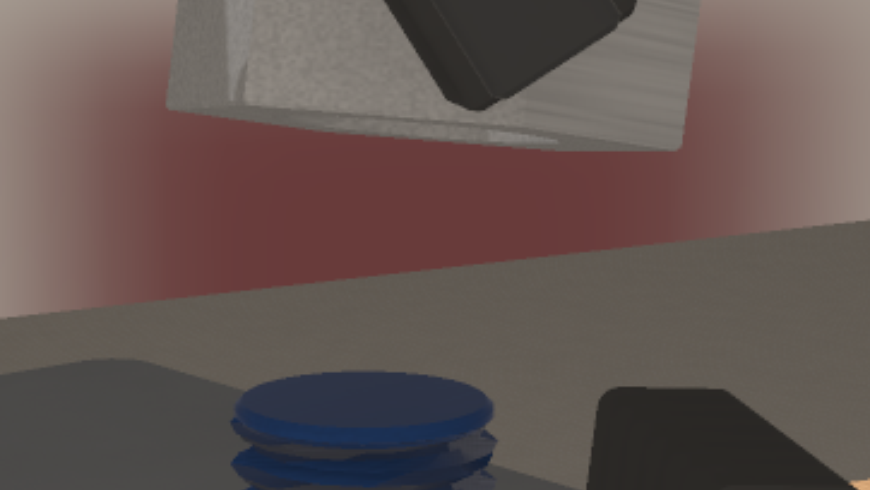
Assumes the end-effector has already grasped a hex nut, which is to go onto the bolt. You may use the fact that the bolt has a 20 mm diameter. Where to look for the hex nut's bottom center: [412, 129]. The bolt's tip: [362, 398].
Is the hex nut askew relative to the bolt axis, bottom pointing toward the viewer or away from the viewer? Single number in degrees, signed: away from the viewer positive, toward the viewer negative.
-10
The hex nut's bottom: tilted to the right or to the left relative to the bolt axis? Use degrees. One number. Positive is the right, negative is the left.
-7
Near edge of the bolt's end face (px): [361, 427]
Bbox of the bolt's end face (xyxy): [241, 371, 486, 427]
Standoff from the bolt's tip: 20.4 mm
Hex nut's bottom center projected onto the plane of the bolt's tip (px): [411, 400]
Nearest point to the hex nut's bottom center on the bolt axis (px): [362, 129]
